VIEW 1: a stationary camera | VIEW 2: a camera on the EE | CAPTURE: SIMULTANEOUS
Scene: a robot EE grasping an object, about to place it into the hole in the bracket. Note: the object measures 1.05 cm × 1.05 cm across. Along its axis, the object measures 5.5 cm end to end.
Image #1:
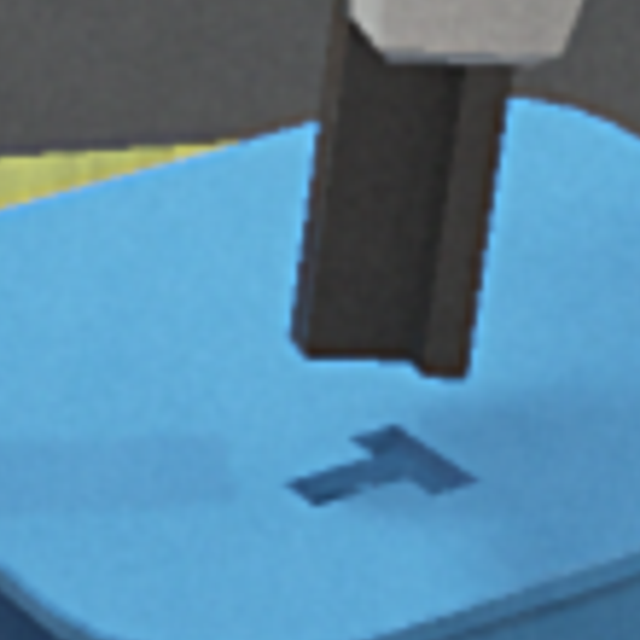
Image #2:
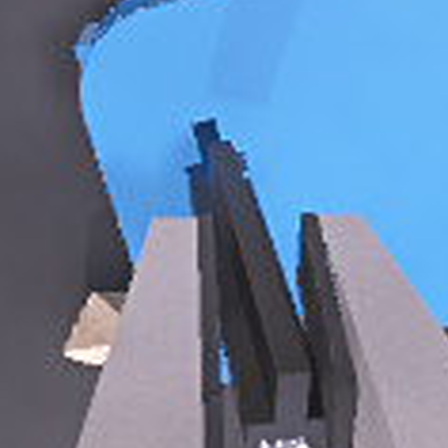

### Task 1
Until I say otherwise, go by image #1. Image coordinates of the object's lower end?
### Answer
[370, 353]

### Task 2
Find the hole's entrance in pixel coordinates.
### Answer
[368, 473]

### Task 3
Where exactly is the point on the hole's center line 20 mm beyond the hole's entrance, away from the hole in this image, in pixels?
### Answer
[355, 201]

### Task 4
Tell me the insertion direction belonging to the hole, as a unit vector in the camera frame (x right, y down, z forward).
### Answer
[0.07, 0.88, 0.48]

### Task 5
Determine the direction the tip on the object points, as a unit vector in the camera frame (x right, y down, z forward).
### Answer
[-0.11, 0.93, 0.36]

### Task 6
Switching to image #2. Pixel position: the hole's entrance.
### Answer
[211, 150]

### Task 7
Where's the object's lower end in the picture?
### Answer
[219, 168]

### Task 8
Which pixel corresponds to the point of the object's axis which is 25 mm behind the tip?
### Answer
[245, 255]

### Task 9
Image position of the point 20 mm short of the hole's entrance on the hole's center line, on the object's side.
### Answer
[218, 187]

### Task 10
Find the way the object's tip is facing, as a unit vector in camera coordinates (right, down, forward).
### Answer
[-0.16, -0.52, 0.84]

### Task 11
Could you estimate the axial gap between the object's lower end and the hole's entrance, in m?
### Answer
0.0084

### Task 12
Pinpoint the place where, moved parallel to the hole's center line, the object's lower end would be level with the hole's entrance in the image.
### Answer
[216, 154]

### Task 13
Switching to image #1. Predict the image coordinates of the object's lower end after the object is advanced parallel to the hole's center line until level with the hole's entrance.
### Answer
[375, 466]

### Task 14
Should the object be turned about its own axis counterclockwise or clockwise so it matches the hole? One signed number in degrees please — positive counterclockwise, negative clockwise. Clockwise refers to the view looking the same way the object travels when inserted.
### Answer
15

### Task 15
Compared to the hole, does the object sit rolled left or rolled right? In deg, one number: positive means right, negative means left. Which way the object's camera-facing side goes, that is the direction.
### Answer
-15

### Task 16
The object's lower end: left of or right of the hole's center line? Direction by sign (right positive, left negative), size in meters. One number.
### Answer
0.0005

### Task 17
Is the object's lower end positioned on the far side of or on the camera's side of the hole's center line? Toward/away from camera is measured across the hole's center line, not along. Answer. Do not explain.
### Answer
far side

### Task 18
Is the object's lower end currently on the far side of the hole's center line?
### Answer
yes

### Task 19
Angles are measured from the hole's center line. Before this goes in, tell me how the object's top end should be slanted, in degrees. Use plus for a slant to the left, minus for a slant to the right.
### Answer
+10°

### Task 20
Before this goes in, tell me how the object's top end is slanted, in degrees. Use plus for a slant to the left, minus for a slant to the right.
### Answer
-10°

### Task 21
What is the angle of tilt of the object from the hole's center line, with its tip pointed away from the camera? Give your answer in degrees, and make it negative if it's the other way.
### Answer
-8

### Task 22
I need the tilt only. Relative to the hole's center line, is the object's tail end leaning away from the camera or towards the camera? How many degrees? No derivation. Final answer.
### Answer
8 degrees away

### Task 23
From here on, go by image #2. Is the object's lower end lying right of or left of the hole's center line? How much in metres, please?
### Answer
0.0007 m right
